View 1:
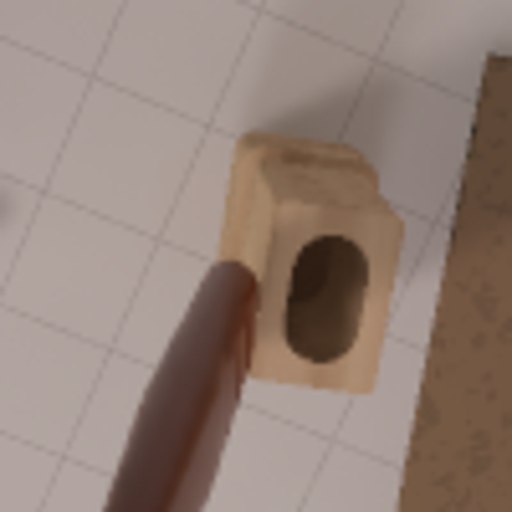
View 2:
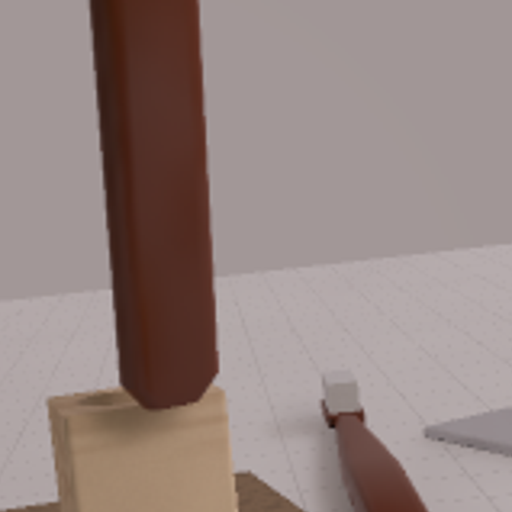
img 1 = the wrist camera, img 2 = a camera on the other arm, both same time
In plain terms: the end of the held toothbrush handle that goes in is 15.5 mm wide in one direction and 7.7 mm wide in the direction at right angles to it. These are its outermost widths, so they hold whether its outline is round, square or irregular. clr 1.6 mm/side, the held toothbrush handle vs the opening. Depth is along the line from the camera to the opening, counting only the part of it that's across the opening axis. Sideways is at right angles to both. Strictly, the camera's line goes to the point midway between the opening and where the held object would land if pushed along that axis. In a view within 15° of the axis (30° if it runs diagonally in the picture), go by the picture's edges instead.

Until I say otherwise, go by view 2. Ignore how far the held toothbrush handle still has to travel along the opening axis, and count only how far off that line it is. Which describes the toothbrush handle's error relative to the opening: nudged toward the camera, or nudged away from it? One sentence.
It's nudged toward the camera.
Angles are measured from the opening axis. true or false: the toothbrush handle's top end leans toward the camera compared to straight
true
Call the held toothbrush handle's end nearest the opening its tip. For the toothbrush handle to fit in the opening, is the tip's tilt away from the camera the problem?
Yes
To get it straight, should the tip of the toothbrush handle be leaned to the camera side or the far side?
Lean it 8.9° to the camera side.
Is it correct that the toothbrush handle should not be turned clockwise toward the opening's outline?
No
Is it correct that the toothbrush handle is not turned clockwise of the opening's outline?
Yes
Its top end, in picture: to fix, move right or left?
left
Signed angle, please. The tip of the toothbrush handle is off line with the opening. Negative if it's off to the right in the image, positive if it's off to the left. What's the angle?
2.1°
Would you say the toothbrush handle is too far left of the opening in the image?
No
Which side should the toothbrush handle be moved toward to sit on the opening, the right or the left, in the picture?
left
